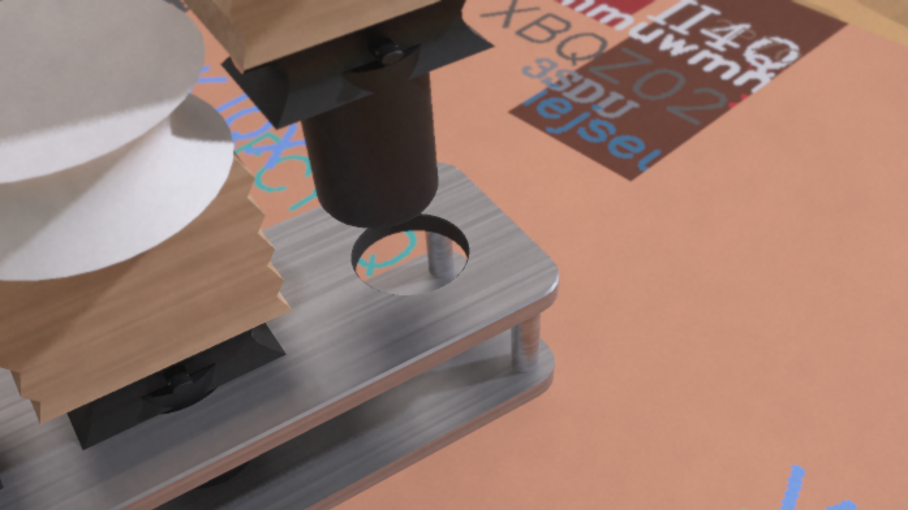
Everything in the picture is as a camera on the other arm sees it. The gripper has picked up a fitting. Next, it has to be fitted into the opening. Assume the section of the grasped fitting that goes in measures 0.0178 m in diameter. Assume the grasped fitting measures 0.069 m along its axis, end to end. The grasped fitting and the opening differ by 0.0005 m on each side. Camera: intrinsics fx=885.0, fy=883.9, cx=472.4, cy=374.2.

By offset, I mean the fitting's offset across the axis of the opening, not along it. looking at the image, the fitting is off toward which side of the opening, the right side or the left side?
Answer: the left side
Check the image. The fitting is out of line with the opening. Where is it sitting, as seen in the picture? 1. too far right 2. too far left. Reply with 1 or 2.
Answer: 2
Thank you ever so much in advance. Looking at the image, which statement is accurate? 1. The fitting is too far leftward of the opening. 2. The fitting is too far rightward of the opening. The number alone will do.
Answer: 1
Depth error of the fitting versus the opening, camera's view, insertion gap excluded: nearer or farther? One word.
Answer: nearer
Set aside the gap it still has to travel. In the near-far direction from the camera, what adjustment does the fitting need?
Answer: Move it farther from the camera.
